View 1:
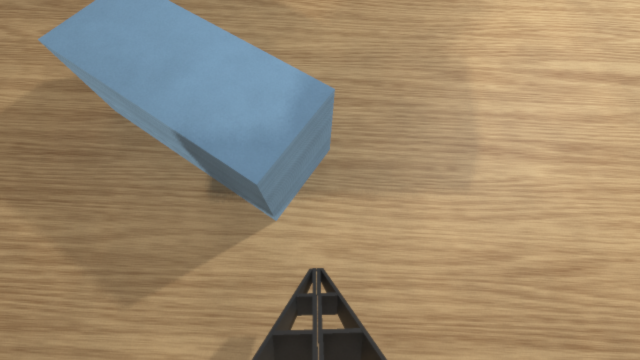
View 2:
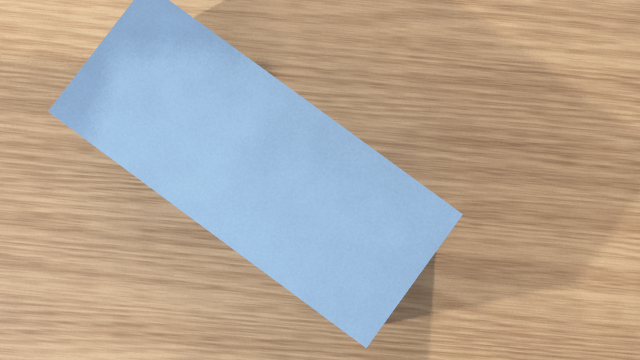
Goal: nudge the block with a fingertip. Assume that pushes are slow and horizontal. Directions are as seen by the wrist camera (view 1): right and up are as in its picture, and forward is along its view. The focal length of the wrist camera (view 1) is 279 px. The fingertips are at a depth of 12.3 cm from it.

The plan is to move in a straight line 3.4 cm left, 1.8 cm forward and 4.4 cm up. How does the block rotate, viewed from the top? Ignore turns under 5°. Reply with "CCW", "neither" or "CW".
neither

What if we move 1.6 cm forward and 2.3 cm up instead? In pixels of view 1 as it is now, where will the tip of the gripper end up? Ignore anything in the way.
[316, 217]
